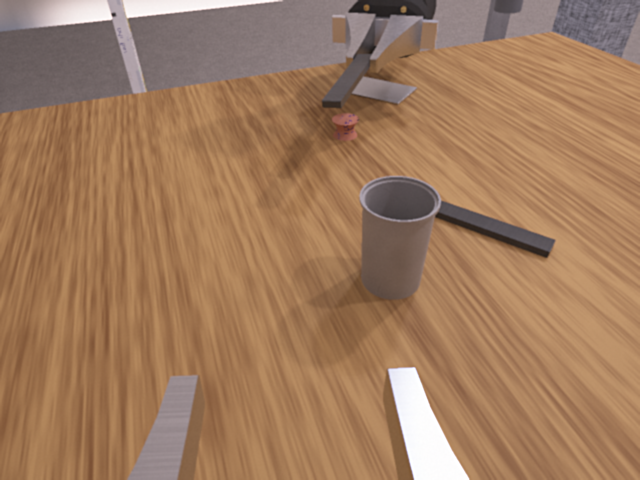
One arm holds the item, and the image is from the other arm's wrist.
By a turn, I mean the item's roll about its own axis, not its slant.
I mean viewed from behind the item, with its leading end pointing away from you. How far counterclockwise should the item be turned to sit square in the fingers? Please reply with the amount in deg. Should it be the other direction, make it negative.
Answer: 4
